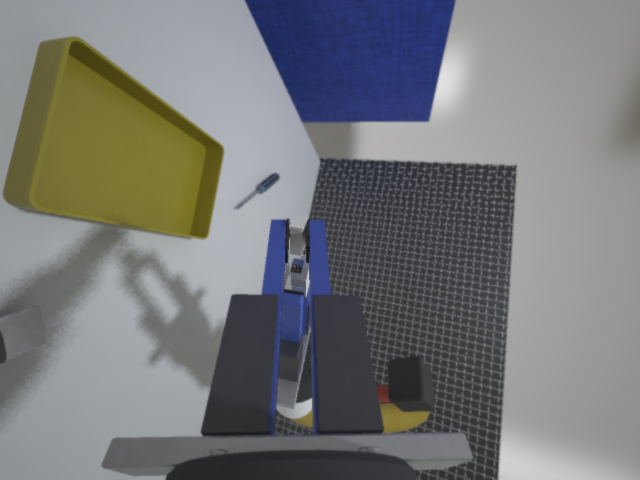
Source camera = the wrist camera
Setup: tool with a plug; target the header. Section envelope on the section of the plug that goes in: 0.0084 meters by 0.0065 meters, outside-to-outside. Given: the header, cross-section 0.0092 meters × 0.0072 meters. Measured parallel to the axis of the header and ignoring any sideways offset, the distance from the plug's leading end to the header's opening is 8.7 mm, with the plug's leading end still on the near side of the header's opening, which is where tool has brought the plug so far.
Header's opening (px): (296, 265)
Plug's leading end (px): (297, 250)
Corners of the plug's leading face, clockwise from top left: (294, 243), (305, 246), (301, 256), (290, 254)
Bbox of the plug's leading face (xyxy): [290, 243, 305, 256]
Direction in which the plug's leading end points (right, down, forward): [-0.05, 0.72, 0.69]
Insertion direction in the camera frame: [-0.01, 0.58, 0.81]
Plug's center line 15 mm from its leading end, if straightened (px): (297, 233)
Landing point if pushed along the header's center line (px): (298, 258)
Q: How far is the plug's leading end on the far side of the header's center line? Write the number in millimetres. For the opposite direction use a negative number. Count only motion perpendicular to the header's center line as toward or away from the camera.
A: 4.9
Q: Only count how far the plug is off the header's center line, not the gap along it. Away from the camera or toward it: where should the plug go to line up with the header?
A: Toward it
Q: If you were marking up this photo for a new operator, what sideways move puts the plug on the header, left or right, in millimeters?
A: Left, 1.1 mm
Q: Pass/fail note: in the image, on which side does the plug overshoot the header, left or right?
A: Right
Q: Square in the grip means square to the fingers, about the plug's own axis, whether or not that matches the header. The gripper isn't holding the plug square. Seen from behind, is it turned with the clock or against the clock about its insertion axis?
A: It's turned with the clock.
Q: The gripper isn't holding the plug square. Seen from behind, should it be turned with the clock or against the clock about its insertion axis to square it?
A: It should be turned against the clock.
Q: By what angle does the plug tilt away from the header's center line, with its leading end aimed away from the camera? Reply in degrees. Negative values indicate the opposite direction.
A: -10.0
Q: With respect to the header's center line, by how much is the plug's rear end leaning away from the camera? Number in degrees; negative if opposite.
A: 10.0
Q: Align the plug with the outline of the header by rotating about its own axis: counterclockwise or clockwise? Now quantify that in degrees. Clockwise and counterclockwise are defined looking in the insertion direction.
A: 2.3° counterclockwise
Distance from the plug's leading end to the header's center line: 5.0 mm
